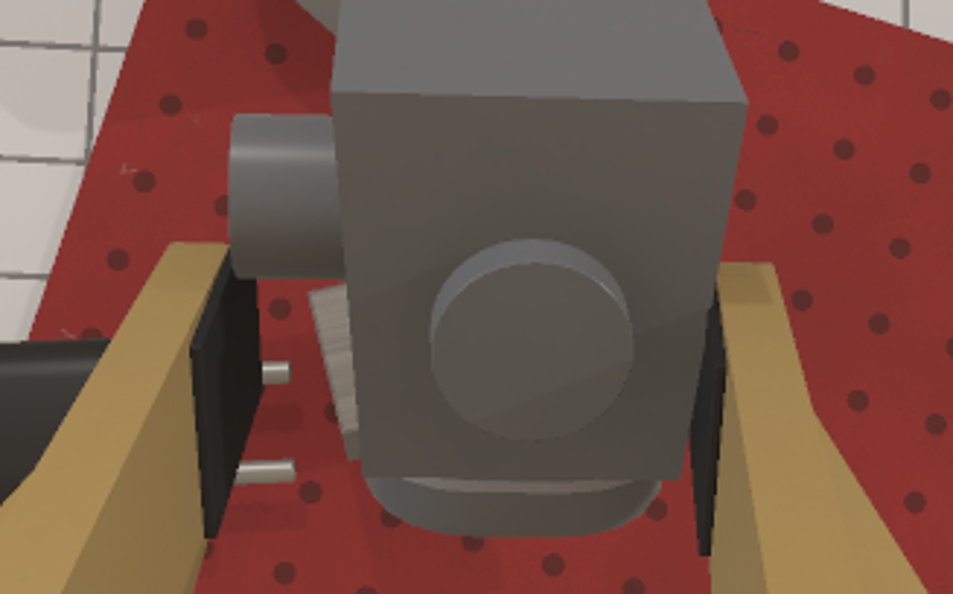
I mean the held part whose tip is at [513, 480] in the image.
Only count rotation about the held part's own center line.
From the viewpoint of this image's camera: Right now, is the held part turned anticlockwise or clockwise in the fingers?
anticlockwise
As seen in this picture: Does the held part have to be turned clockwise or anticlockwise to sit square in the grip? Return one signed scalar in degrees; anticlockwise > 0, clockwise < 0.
-4
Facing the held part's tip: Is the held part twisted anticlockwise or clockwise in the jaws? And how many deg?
4° clockwise
